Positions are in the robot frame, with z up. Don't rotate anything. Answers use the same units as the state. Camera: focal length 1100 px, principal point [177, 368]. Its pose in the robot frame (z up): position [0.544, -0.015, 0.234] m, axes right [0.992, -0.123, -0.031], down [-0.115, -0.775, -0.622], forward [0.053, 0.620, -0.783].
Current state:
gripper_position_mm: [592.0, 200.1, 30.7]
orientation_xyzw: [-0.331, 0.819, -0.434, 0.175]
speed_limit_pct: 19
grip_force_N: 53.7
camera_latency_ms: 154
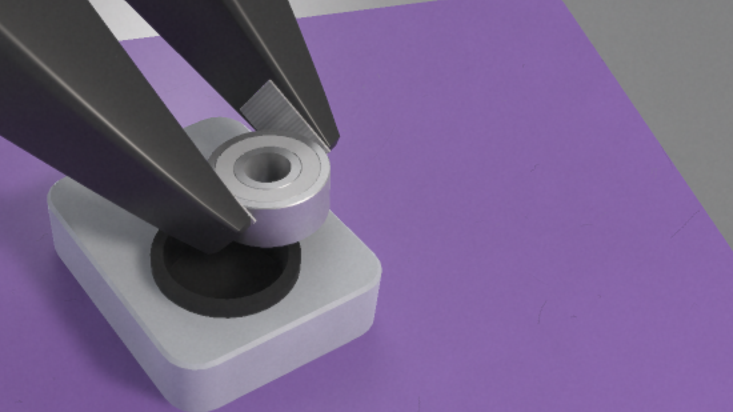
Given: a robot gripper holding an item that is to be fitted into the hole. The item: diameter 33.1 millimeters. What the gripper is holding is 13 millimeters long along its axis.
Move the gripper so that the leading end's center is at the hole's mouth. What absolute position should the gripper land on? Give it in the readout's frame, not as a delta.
[578.3, 187.5, 27.6]
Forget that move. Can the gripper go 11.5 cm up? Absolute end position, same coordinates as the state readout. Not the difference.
[592.0, 200.1, 145.7]
